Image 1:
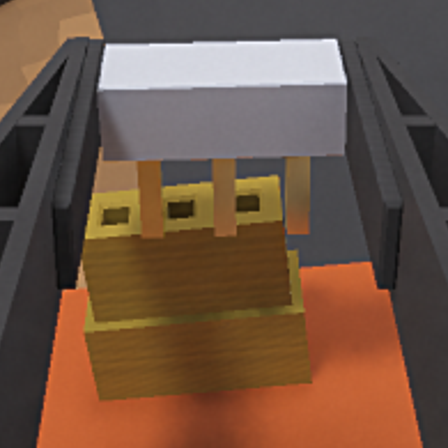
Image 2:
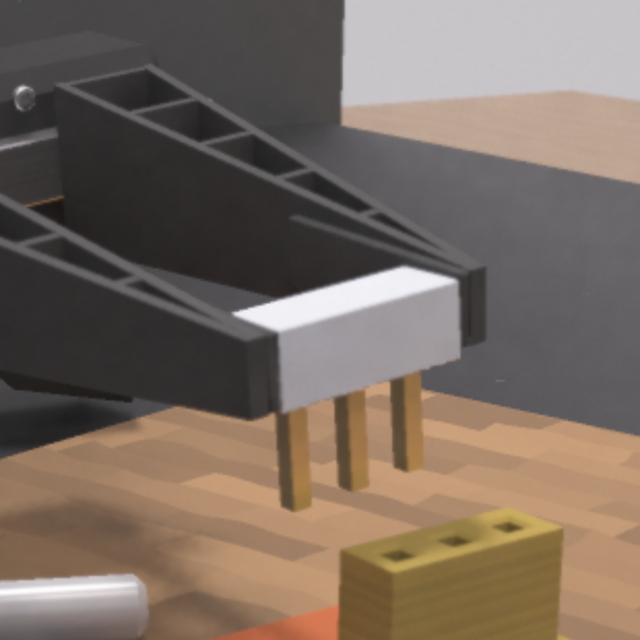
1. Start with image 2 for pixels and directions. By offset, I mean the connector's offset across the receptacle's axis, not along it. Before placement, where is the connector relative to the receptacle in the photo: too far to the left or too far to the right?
It's too far to the left.
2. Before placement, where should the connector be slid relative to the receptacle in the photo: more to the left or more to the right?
It should be slid more to the right.
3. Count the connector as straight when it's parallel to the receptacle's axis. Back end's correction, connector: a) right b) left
a
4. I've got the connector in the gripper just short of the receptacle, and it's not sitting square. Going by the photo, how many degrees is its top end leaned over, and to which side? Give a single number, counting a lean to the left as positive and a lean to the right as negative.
4.2°
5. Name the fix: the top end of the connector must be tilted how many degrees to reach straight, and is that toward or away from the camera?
3.5 degrees away from the camera
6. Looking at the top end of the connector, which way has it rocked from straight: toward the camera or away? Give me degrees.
Toward the camera, 3.5°
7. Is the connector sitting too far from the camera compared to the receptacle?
Yes
